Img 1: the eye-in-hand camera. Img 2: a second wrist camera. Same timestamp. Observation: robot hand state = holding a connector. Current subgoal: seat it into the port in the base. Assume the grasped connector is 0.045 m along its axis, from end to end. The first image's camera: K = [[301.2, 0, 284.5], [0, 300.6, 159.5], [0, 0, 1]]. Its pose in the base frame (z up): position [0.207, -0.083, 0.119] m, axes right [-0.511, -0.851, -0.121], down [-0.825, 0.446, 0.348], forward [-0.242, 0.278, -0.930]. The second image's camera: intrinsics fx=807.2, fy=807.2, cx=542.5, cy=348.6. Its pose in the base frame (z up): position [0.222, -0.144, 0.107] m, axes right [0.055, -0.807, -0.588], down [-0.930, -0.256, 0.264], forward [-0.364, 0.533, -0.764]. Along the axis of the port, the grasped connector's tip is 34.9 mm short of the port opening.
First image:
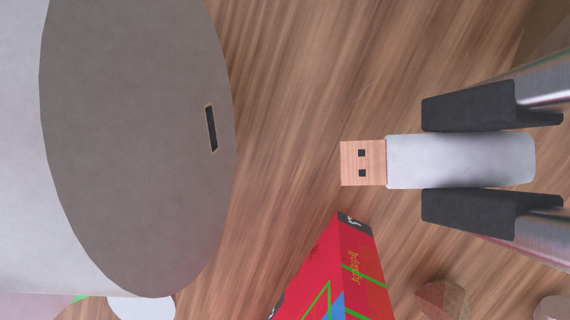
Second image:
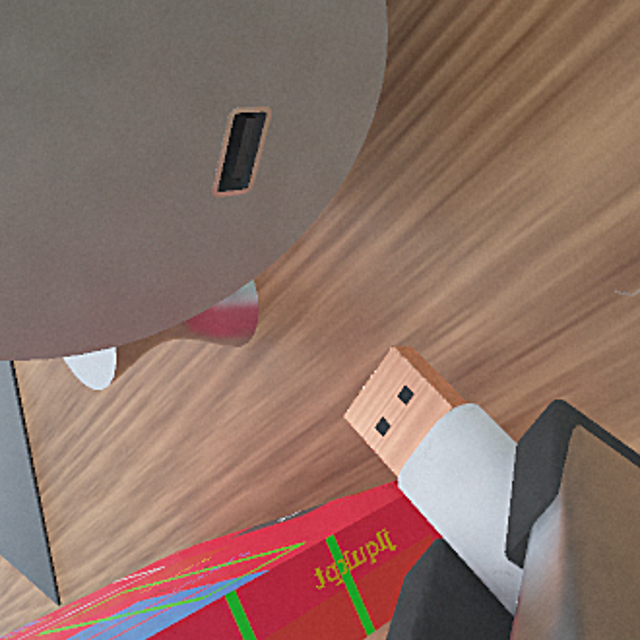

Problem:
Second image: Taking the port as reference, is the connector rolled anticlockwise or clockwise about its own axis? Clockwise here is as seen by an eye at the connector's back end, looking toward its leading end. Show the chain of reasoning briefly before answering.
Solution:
Across its leading end, its midline runs from (352, 415) to (402, 345)
Matched to the port, that would run from (364, 412) to (390, 346)
So it's rolled about 20° clockwise
=> clockwise

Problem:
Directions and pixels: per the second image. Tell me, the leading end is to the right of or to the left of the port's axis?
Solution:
left

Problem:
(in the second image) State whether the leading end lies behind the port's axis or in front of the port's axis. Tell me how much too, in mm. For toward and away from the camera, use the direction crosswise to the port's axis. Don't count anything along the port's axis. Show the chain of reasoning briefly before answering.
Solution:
The second image: leading end at (377, 380), port at (241, 152)
The first image: leading end at (339, 163), port at (211, 128)
Let g be the gap along the axis, d the offset away from the second image's camera, and s the offset to the right in the second image
s ≈ -8.2 mm
In the second image it looks 30.8 mm out along the axis: 0.75 g + 0.66 d + 0.03 s = 30.8
In the first image it looks 33.3 mm out along the axis: 0.93 g + 0.31 d + 0.19 s = 33.3
Solving: g = 35.1 mm, d = 7.2 mm
=> behind, 7.2 mm
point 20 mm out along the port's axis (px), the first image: (282, 125)
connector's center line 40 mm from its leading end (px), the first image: (502, 158)
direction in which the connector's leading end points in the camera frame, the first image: [-0.98, 0.03, 0.17]
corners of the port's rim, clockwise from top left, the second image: (234, 112), (267, 111), (247, 188), (216, 192)
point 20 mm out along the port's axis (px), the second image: (332, 242)
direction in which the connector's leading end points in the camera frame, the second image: [-0.69, -0.64, 0.34]
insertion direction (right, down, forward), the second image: [-0.69, -0.65, 0.31]
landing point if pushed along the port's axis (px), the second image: (222, 218)
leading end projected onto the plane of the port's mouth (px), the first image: (217, 166)

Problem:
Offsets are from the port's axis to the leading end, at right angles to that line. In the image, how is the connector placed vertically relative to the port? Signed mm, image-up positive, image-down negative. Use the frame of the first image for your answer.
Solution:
-10.7 mm

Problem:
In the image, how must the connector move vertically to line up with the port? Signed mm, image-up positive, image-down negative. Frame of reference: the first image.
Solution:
+10.7 mm
